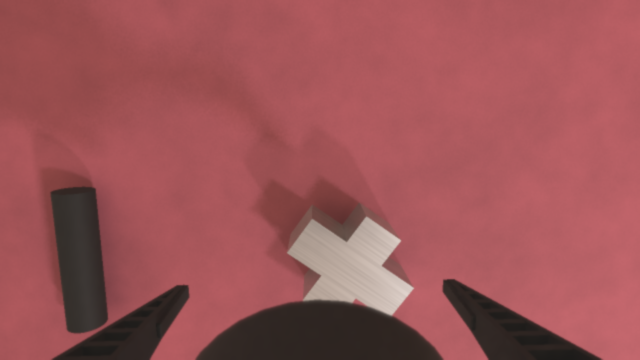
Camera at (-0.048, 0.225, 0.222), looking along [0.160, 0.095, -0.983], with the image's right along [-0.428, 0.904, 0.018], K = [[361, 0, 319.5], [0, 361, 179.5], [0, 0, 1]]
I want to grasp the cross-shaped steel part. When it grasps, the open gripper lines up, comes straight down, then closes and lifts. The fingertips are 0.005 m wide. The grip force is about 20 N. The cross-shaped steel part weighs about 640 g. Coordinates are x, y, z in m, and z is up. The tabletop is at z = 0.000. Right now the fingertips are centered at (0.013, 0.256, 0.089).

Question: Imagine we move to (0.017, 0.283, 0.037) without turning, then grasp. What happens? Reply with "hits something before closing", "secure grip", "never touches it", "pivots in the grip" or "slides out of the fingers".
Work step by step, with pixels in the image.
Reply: Open fingertips: (267, 269) and (449, 265)
Their height above the table: 0.037 m
Way in: clear.
Between the pads: nothing. They close 0.005 m short of it.
Answer: never touches it

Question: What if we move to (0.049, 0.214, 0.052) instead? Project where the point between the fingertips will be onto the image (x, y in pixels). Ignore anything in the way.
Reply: (210, 280)

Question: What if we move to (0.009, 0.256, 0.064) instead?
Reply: (319, 255)

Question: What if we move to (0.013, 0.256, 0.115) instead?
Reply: (317, 325)

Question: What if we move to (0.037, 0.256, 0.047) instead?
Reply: (296, 287)

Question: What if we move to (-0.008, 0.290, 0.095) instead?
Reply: (421, 283)

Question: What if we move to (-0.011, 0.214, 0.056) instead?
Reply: (258, 175)

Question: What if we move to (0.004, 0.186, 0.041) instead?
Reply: (198, 173)

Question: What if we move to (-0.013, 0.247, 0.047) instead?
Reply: (323, 196)
